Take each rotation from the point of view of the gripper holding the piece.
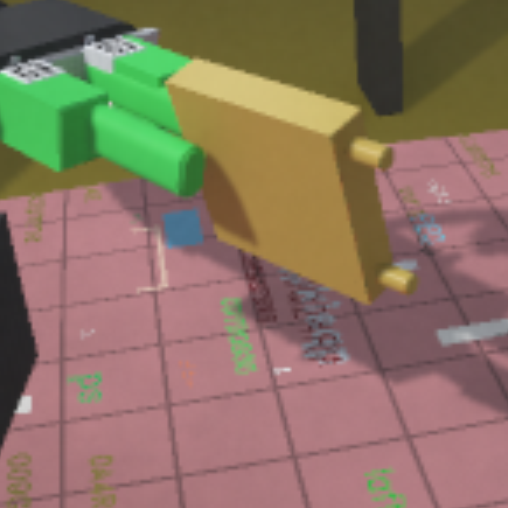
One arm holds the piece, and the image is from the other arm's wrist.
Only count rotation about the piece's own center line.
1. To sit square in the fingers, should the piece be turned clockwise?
no
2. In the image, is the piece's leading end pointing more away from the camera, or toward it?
toward
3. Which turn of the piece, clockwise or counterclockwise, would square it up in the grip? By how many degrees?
20° counterclockwise
